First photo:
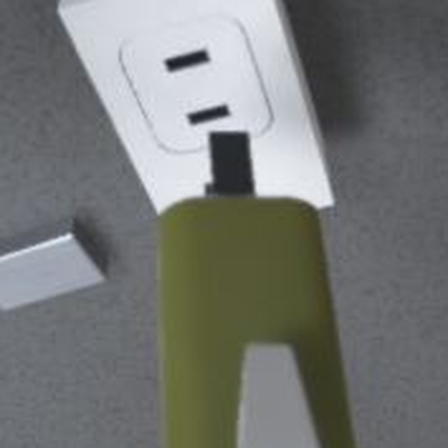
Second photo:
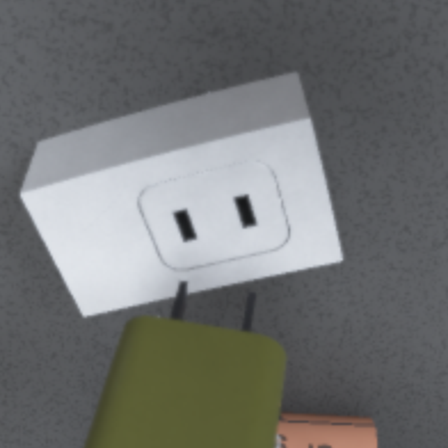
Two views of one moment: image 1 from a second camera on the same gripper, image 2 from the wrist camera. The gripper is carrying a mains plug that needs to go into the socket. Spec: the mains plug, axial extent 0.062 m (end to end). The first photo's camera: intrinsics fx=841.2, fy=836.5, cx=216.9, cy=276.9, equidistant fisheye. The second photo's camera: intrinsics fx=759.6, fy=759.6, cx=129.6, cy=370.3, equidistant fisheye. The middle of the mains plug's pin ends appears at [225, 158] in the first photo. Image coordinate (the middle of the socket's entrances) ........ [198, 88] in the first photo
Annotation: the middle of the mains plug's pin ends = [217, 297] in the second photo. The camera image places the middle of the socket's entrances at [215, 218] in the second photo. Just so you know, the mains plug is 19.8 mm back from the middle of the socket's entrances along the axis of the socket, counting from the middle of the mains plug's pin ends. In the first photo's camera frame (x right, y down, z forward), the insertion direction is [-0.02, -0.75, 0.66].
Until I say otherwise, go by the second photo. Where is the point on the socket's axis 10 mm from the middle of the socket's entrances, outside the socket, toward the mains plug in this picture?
[215, 247]
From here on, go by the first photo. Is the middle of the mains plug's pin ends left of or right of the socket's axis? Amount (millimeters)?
4 mm right
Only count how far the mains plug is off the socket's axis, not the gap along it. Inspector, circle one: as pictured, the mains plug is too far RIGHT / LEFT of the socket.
Right
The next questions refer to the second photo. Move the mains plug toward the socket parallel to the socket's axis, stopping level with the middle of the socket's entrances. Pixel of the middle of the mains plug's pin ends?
[215, 235]
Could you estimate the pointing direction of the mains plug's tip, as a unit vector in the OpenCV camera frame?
[0.22, -0.74, 0.64]
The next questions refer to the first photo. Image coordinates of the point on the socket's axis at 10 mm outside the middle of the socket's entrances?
[198, 122]
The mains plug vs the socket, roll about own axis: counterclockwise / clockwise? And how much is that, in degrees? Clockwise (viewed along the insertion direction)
20.3° clockwise
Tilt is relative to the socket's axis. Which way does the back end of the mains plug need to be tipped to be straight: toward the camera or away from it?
The back end needs to be tipped toward the camera.
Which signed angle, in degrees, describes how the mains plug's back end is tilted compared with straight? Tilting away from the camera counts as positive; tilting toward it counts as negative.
+9.0°
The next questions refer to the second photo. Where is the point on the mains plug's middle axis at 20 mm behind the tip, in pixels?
[199, 377]
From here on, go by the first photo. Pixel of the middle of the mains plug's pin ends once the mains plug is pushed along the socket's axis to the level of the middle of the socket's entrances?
[222, 87]
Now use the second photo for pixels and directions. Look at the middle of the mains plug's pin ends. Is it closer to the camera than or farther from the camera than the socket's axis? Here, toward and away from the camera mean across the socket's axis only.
Farther
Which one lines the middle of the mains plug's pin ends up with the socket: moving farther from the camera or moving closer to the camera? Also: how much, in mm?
4 mm closer
